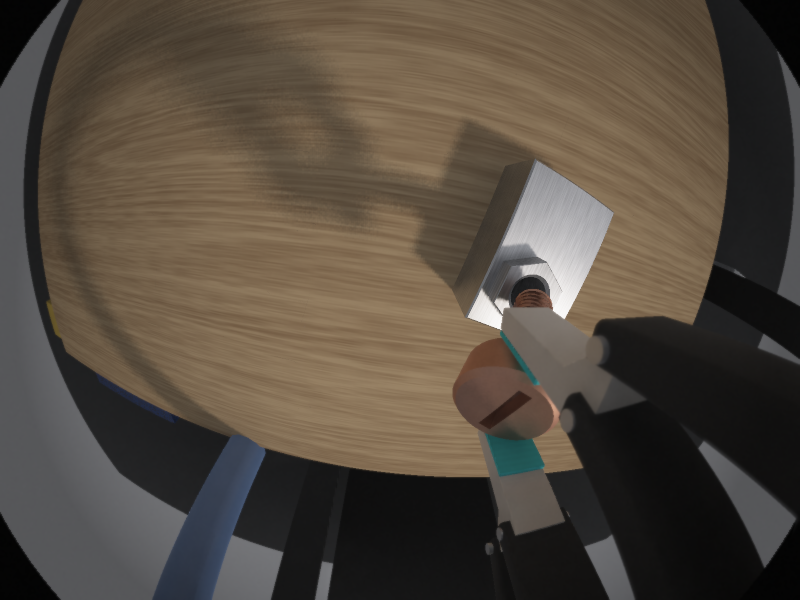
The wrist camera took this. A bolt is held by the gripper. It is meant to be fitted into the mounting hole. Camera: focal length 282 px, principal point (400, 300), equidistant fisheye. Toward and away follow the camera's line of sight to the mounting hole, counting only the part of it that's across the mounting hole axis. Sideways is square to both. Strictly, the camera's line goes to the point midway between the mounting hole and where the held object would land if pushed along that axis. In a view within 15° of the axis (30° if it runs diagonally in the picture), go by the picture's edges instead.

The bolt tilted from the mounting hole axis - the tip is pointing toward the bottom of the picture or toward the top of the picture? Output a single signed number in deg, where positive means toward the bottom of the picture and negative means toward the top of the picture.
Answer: -28

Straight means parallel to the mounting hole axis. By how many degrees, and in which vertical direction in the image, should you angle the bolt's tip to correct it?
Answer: 28° down

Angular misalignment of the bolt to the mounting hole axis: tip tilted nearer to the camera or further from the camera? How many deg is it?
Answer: 16° further

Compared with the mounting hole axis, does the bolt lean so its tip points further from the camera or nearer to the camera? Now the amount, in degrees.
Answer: 16° further

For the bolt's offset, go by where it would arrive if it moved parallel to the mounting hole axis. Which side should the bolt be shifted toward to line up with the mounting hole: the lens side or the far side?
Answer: the far side

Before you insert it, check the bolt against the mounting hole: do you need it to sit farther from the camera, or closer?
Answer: Farther
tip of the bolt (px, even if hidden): (533, 305)
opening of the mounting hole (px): (529, 296)
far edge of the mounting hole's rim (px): (541, 307)
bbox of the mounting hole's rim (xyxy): [512, 278, 546, 315]
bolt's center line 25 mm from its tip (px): (526, 337)
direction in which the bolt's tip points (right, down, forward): [0.50, -0.52, 0.70]
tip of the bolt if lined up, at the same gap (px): (539, 305)
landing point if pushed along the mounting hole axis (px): (524, 296)
